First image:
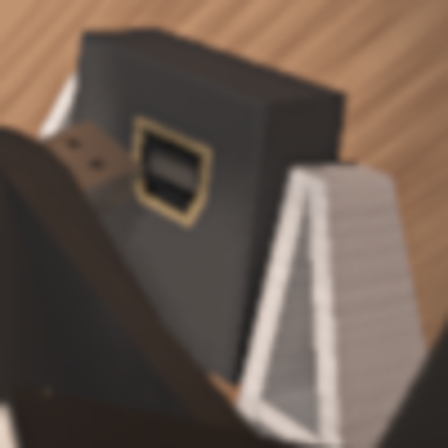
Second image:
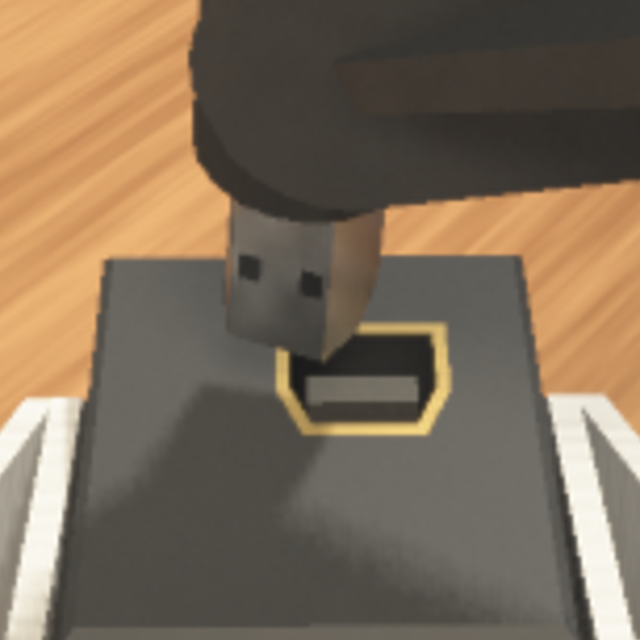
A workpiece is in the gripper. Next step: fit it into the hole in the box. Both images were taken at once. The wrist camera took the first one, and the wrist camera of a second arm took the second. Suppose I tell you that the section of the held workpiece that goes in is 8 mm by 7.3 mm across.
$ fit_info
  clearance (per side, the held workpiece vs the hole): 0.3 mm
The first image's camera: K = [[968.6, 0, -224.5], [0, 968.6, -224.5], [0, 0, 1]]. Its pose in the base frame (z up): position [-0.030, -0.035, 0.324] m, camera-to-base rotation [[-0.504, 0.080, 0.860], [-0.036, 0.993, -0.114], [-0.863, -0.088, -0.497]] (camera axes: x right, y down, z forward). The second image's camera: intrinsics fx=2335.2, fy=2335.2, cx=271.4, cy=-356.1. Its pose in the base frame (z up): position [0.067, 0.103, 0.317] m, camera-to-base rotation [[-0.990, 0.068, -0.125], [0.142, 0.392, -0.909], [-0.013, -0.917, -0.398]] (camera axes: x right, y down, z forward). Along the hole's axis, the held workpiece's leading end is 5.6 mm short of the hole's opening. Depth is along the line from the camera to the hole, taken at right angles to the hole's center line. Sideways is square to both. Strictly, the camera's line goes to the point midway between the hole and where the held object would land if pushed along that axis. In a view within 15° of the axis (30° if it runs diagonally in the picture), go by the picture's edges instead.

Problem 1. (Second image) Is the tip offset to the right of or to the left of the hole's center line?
Left

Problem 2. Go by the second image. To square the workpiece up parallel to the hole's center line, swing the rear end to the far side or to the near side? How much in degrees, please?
6 degrees to the far side

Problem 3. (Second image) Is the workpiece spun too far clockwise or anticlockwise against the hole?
clockwise

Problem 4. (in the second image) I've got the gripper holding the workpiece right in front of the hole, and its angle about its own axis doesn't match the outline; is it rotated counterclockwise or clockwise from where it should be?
It's rotated 17° clockwise from where it should be.

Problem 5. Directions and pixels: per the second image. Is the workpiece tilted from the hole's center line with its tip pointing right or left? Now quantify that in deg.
4 degrees left

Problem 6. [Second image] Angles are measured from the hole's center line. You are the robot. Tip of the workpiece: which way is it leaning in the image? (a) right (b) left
b
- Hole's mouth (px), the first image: [168, 172]
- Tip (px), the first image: [108, 167]
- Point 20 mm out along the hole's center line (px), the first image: [45, 192]
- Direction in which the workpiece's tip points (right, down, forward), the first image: [0.83, -0.02, 0.55]
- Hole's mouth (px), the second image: [362, 378]
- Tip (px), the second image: [293, 306]
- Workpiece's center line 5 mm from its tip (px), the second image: [299, 241]
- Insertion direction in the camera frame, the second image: [0.01, 0.92, 0.39]
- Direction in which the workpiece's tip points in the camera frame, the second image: [-0.06, 0.87, 0.49]
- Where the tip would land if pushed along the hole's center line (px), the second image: [294, 384]
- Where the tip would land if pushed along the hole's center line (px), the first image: [140, 162]
